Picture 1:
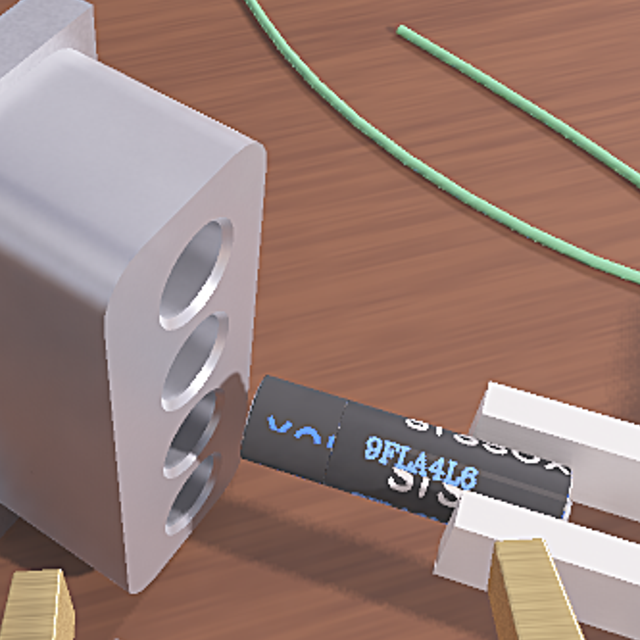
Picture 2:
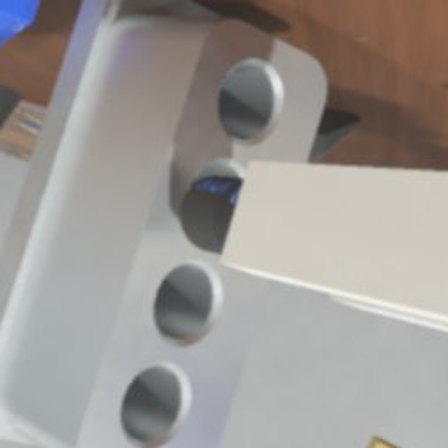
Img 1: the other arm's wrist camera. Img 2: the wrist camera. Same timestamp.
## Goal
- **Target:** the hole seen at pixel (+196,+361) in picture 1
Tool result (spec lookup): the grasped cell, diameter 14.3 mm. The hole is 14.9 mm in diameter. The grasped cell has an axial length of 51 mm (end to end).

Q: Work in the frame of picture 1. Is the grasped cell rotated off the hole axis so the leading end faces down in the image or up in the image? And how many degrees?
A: Down, 14°
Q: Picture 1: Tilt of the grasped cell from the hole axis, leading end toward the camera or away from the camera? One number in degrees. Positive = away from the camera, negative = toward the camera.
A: -9
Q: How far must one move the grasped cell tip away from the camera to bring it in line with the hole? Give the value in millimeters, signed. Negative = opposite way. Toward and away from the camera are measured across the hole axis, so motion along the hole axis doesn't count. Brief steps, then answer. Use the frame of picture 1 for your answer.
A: Picture 1: leading end at [252, 416], hole at [196, 361]
Picture 2: leading end at [213, 213], hole at [188, 303]
Let g be the gap along the axis, d the offset away from picture 1's camera, and s the offset downward in picture 1
s ≈ 2.7 mm
In picture 1 it looks 12.5 mm out along the axis: 0.94 g + 0.33 d = 12.5
In picture 2 it looks -17.2 mm across the axis (down is positive): -0.85 d - 0.52 s = -17.2
Solving: g = 6.8 mm, d = 18.6 mm
=> -18.6
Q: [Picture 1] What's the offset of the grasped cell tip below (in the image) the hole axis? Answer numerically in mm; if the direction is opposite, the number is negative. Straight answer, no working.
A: 2.7
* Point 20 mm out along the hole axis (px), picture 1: [308, 428]
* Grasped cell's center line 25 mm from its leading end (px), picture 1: [401, 462]
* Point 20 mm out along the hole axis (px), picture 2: [260, 329]
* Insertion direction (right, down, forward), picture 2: [-0.55, -0.11, 0.83]
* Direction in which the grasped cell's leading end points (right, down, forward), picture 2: [-0.32, 0.00, 0.95]
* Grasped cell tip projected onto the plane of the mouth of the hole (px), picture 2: [190, 207]
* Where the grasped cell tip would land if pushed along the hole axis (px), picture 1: [219, 395]
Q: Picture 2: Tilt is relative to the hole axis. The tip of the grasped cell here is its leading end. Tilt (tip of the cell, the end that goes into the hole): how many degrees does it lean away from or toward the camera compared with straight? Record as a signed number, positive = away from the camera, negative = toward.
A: 16°
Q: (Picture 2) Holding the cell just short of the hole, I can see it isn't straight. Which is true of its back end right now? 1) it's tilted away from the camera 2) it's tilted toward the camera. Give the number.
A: 2
